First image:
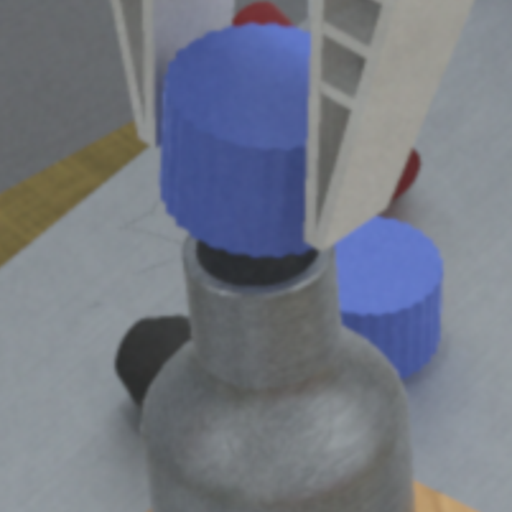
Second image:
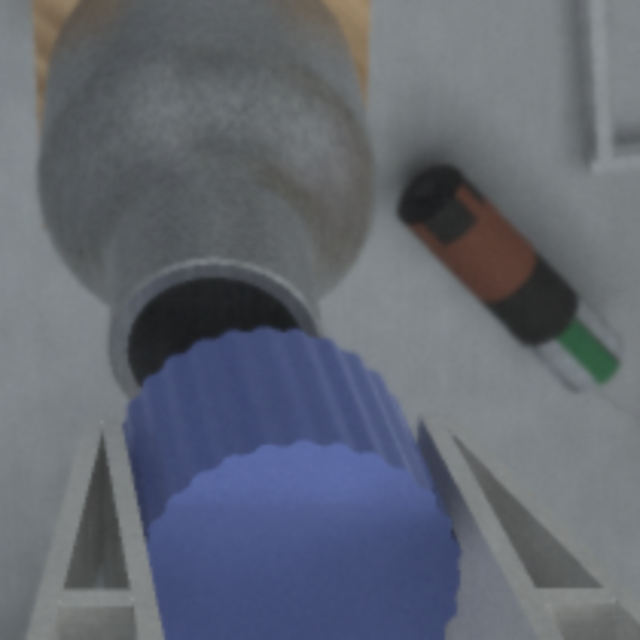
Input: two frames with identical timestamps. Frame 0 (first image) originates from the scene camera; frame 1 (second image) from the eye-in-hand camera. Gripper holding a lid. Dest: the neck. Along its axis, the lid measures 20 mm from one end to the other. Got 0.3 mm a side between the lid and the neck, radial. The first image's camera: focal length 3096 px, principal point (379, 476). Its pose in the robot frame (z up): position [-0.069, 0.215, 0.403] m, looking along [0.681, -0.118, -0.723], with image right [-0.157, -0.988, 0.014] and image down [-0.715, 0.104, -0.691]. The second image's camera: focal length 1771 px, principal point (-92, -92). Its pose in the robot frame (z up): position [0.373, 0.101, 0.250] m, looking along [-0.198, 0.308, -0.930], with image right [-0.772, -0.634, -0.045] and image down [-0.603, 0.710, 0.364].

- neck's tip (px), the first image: (258, 246)
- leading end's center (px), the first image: (260, 191)
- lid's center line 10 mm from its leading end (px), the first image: (264, 138)
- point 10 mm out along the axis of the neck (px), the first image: (253, 194)
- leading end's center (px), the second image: (260, 457)
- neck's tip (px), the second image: (215, 352)
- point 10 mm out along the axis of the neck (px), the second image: (219, 410)
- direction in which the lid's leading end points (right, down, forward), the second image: [0.02, -0.29, 0.96]
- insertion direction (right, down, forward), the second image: [0.12, -0.37, 0.92]
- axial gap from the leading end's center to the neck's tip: 14.1 mm
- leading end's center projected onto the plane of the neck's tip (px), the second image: (252, 373)
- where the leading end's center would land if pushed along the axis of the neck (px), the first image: (267, 265)
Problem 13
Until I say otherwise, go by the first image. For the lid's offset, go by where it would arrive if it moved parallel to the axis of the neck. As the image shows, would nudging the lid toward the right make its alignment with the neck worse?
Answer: Yes
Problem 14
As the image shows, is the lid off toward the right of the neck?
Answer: Yes
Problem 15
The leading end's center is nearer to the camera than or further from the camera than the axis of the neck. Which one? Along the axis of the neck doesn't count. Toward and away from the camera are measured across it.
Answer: nearer
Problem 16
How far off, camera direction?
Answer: 4.7 mm too close to the camera.
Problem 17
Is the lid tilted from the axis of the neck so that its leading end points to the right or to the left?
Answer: left
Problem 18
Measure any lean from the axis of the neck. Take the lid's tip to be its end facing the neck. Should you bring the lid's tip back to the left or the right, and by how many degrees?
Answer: The right, 8°
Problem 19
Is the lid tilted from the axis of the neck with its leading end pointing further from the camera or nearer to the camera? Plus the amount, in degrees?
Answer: 1 degree further
